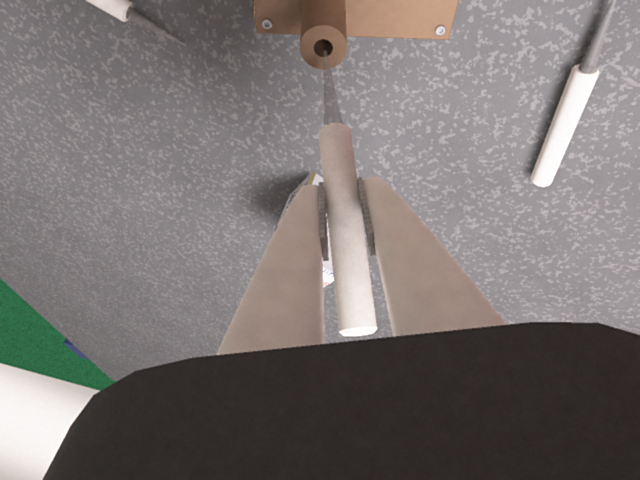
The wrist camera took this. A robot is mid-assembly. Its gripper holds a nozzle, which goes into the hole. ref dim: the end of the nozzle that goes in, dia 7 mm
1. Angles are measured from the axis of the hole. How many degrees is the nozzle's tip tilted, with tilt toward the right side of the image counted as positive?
-6°
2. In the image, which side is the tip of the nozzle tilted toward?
Left
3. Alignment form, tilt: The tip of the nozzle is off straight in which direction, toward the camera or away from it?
The tip is off straight by 17° toward the camera.
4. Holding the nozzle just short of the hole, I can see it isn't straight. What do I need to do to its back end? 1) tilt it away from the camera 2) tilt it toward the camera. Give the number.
2
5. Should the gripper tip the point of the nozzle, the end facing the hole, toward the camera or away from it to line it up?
Away from it
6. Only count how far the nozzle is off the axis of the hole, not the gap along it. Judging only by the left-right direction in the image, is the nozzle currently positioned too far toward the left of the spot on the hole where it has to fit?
No
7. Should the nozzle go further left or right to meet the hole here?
left
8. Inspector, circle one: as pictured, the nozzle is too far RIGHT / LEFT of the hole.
Right
